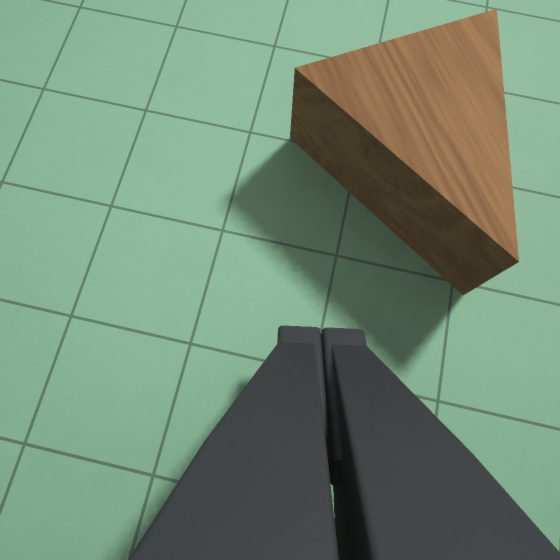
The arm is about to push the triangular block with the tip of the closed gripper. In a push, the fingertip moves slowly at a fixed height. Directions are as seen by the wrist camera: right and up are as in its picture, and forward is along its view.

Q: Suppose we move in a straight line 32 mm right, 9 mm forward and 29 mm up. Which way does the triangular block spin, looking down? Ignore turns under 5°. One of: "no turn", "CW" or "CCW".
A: CCW

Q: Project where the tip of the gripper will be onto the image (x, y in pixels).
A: (449, 213)

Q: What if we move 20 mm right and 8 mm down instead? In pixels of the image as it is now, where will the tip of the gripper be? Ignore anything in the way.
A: (412, 374)
